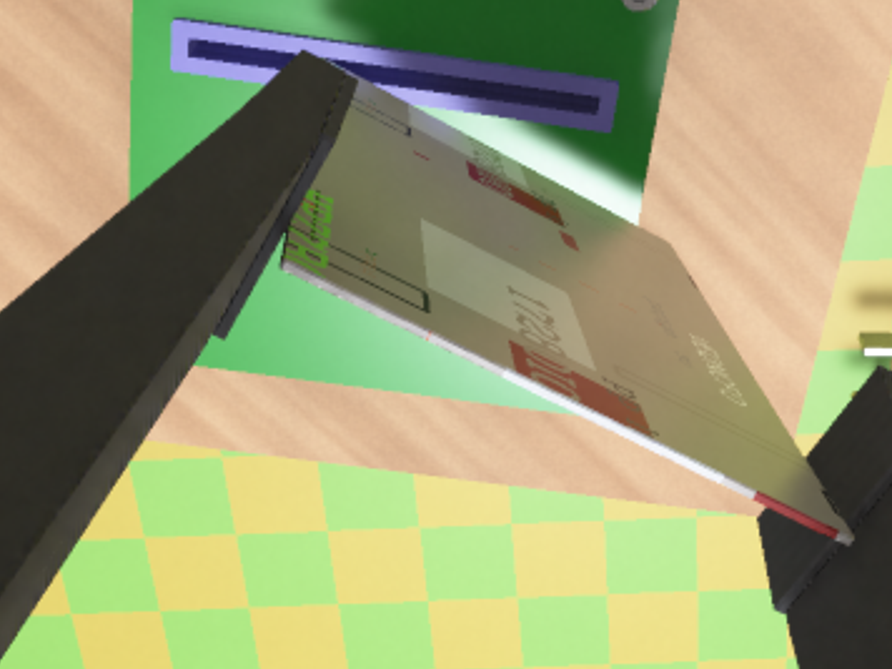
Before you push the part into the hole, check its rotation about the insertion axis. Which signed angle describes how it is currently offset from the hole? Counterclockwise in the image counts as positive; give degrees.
-22°
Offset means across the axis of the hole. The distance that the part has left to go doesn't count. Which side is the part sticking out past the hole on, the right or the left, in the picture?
right
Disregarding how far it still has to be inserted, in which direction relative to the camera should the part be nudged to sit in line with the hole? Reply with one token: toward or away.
toward
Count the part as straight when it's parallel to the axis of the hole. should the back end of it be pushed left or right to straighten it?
left
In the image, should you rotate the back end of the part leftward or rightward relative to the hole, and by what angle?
Leftward, 5°
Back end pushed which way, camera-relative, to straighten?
Away from the camera.
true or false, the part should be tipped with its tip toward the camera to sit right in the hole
true
